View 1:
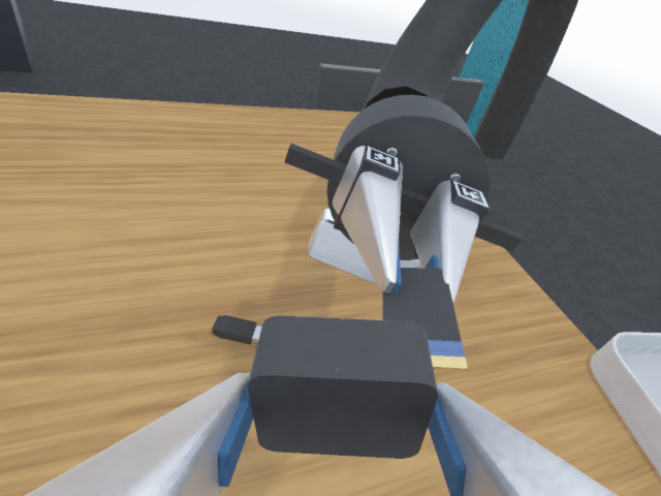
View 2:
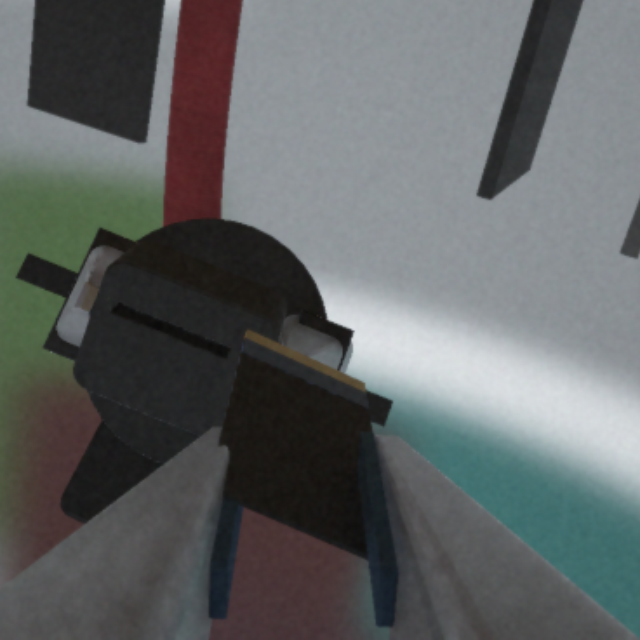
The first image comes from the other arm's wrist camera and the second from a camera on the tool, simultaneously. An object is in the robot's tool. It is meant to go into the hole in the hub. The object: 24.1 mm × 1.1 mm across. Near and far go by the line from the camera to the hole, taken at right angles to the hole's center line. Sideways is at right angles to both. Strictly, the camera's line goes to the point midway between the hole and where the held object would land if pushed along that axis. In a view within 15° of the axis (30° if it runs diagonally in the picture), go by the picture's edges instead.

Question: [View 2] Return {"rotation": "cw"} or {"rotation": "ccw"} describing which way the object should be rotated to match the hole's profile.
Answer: {"rotation": "ccw"}

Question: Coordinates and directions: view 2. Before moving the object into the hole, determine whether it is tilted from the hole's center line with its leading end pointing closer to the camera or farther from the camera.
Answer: farther

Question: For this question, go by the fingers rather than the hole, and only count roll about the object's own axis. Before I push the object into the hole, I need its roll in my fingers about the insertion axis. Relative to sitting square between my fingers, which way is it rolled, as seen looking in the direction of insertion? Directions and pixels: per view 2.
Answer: Clockwise

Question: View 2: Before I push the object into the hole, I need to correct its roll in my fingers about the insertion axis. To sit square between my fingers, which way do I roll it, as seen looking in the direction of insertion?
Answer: Counterclockwise

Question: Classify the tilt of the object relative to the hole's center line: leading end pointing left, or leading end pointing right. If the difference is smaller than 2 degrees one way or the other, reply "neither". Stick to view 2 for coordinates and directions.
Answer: left

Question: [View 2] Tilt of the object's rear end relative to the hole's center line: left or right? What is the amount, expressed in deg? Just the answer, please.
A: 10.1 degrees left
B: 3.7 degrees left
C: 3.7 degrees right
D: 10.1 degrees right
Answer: C
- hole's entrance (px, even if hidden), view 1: (332, 371)
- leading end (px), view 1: (424, 367)
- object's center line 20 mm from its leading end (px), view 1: (419, 317)
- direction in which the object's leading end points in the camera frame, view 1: [-0.11, 0.57, -0.81]
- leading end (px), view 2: (305, 358)
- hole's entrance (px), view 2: (170, 330)
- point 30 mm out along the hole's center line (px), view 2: (116, 403)
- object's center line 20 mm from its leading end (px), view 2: (304, 412)
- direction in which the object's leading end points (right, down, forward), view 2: [0.01, -0.22, 0.98]
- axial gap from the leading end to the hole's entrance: 0.0097 m
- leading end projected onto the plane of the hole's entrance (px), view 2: (309, 337)
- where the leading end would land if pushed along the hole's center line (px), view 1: (429, 398)

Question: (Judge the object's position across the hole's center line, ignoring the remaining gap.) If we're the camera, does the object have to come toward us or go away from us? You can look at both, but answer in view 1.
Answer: toward us

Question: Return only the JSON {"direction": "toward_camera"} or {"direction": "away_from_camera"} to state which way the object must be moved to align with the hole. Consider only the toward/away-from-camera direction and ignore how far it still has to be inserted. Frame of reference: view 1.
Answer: {"direction": "toward_camera"}
